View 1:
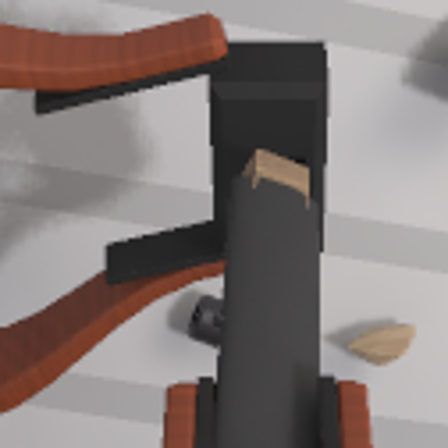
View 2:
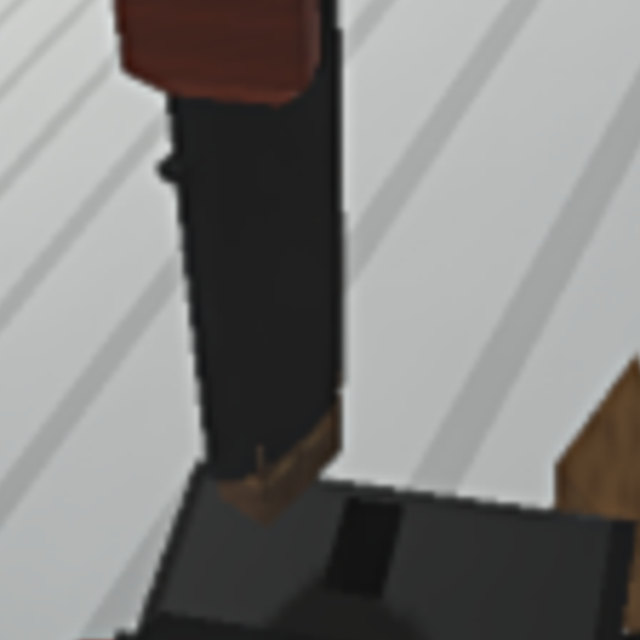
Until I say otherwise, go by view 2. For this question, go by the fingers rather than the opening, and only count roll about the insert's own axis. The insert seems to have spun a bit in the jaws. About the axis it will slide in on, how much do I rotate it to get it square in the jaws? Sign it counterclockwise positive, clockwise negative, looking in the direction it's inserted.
26°
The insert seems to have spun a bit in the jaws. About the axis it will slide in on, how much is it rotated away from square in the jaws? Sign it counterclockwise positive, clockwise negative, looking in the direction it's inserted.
-26°
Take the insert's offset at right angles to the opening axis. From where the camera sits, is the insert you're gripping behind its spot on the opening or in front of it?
Behind
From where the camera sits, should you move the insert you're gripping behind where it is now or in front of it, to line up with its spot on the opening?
In front
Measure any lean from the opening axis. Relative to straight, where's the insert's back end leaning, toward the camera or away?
It's leaning toward the camera.
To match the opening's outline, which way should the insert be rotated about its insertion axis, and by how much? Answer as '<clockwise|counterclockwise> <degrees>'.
counterclockwise 26
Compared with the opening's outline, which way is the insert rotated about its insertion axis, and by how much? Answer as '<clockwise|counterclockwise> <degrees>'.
clockwise 26
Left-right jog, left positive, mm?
-6.4 mm
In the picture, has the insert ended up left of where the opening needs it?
Yes
